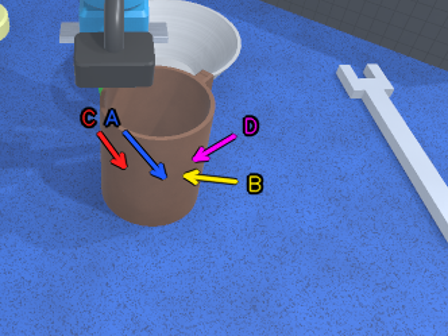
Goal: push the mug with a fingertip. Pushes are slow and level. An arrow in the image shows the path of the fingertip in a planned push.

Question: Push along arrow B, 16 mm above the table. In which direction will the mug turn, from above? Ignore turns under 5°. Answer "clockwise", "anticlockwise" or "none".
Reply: none
